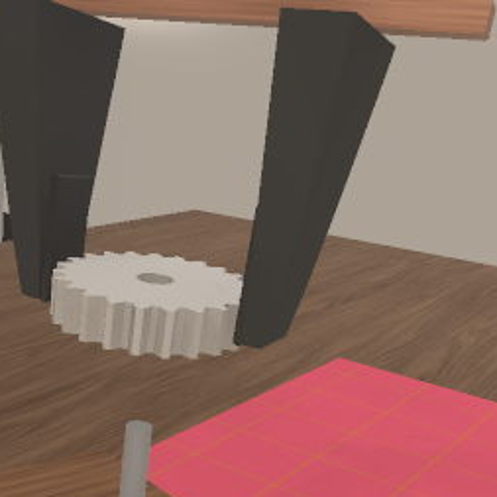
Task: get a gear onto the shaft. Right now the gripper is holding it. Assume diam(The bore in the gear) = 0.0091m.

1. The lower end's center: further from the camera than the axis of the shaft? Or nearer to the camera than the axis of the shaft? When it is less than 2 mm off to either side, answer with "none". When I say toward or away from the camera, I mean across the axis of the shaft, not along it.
none
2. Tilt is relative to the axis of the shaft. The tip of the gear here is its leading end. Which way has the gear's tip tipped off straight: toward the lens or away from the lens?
Away from the lens, by 2°.
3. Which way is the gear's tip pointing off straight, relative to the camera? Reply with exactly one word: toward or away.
away
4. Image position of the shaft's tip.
(139, 425)
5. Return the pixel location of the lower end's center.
(150, 321)
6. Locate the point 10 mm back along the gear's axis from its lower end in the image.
(154, 281)
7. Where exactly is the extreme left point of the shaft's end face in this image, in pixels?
(126, 424)
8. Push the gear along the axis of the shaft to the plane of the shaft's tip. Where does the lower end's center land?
(139, 426)
